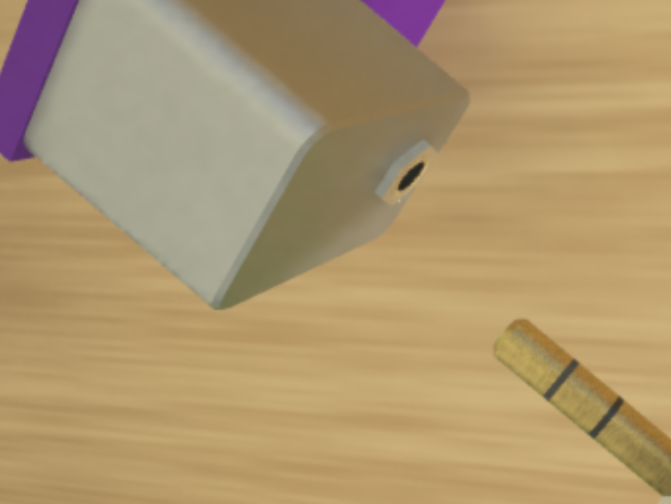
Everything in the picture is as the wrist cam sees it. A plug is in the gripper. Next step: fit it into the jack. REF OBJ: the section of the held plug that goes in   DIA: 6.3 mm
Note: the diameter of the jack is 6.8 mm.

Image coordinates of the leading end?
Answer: (504, 332)
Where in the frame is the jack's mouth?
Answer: (411, 176)
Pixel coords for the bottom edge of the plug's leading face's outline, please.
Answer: (493, 345)
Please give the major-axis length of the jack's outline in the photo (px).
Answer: 39 px
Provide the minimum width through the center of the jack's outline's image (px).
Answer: 11 px
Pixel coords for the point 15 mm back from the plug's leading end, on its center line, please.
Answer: (594, 407)
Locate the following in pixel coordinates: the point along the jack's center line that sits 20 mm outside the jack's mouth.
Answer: (497, 249)
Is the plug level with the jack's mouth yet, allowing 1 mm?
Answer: no
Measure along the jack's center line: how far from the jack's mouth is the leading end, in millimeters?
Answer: 34.3 mm
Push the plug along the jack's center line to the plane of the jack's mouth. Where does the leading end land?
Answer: (302, 161)
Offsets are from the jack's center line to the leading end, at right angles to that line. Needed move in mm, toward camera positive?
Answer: -40.0 mm
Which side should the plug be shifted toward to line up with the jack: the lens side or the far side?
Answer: the far side
